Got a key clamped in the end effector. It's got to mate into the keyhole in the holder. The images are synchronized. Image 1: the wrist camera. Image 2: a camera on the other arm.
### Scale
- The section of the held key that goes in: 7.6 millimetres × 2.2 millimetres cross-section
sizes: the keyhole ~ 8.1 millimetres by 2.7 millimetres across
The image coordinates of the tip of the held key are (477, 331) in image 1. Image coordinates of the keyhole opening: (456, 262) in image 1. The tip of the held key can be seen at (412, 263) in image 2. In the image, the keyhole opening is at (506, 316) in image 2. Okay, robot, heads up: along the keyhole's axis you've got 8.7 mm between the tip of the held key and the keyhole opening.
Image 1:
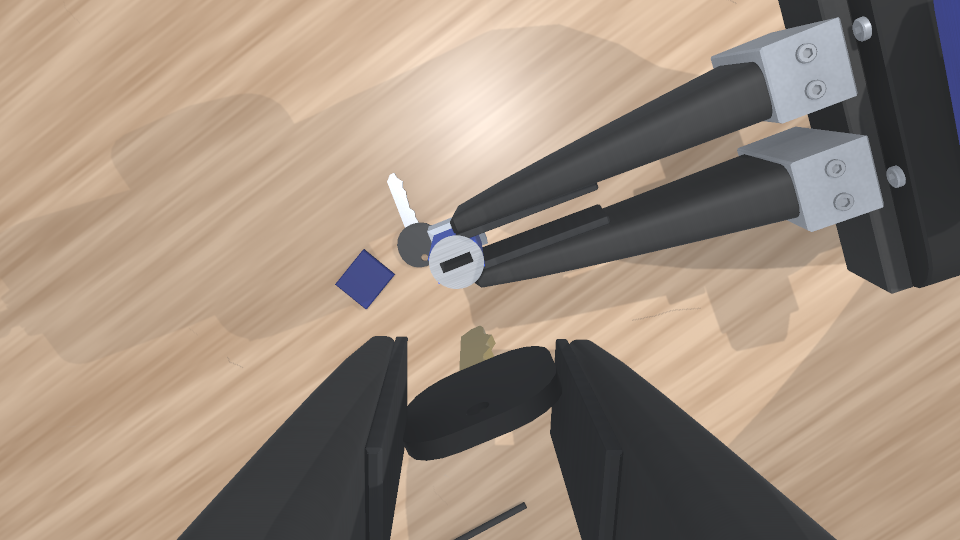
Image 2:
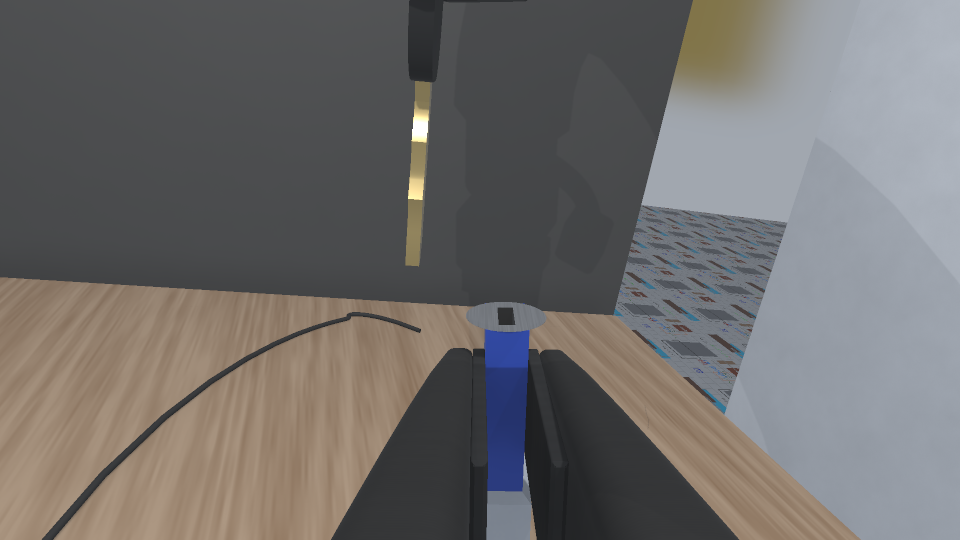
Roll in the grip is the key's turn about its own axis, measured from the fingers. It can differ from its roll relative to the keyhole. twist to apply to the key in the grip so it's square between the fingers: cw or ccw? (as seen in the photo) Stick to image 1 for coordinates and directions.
cw

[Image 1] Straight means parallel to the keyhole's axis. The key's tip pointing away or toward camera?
away

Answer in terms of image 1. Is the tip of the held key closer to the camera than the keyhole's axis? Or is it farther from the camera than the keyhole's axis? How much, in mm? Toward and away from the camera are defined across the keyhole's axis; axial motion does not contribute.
Farther, 15 mm
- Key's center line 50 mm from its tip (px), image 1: (481, 413)
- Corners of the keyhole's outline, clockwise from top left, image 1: (439, 263), (469, 251), (473, 261), (443, 273)
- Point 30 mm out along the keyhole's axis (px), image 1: (454, 297)
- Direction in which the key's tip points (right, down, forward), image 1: [-0.02, -0.17, 0.99]
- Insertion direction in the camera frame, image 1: [-0.03, -0.24, 0.97]
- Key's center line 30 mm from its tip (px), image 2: (424, 74)
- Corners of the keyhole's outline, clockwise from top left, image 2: (497, 307), (512, 307), (515, 325), (498, 325)
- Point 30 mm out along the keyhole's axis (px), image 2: (511, 134)
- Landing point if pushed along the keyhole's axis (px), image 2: (413, 312)
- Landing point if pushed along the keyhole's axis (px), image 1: (476, 319)
